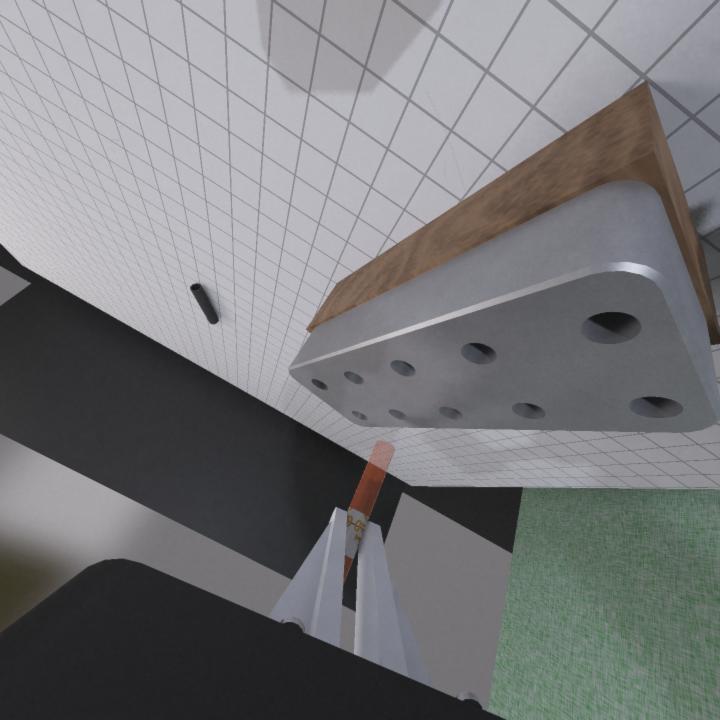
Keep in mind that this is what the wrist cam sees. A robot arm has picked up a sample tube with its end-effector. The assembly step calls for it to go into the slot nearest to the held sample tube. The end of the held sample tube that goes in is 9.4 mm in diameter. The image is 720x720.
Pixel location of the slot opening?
(398, 414)
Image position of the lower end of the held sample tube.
(386, 444)
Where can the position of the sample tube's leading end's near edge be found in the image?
(387, 442)
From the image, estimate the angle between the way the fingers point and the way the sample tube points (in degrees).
60.2 degrees
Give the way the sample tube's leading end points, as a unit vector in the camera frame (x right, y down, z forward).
[0.41, -0.77, 0.50]
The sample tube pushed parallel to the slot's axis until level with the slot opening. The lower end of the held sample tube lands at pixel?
(398, 413)
